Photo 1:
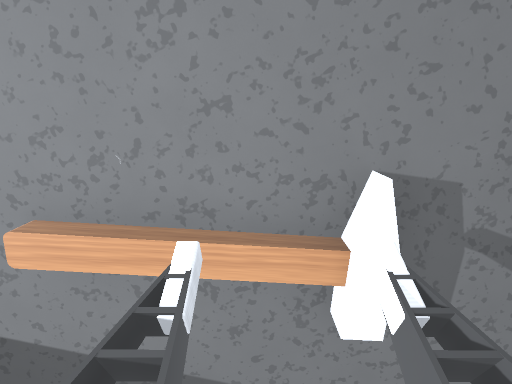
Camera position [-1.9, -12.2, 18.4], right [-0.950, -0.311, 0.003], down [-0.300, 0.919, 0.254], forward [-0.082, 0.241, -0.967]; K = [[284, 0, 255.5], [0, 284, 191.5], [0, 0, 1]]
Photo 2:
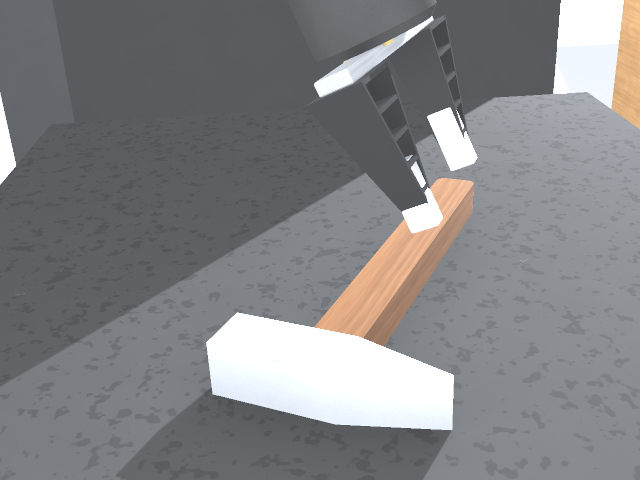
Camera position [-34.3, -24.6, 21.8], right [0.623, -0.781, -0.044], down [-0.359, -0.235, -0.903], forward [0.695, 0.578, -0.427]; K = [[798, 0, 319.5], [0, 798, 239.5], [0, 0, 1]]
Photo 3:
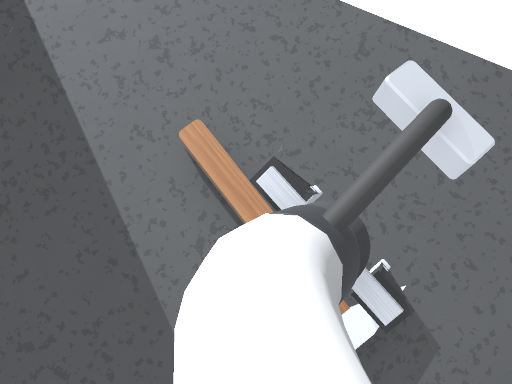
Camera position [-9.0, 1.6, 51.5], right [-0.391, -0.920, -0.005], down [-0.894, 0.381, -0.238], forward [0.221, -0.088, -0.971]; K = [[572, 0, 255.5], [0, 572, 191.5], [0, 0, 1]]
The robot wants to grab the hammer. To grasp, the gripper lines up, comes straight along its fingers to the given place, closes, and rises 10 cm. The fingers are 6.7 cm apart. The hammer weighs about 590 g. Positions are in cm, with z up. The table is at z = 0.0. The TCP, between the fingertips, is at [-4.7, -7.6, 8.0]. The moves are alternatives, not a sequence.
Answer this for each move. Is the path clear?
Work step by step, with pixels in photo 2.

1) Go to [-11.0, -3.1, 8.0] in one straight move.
Path of the gripper's tip: [447, 192] to [281, 218]
Height above the table: 8.0 cm to 8.0 cm
Nothing is in the way.
Answer: Yes

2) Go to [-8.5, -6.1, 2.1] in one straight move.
Path of the gripper's tip: [447, 192] to [374, 331]
Height above the table: 8.0 cm to 2.1 cm
After 6.1 cm, a finger hits the hammer at [345, 361].
Answer: No

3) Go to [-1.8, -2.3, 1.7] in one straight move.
Path of the gripper's tip: [447, 192] to [388, 263]
Height above the table: 8.0 cm to 1.7 cm
After 7.9 cm, a finger hits the hammer at [364, 290].
Answer: No

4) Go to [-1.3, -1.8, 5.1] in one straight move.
Path of the gripper's tip: [447, 192] to [384, 201]
Height above the table: 8.0 cm to 5.1 cm
Nothing is in the way.
Answer: Yes

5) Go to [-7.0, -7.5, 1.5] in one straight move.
Path of the gripper's tip: [447, 192] to [416, 336]
Height above the table: 8.0 cm to 1.5 cm
After 5.4 cm, a finger hits the hammer at [389, 350].
Answer: No
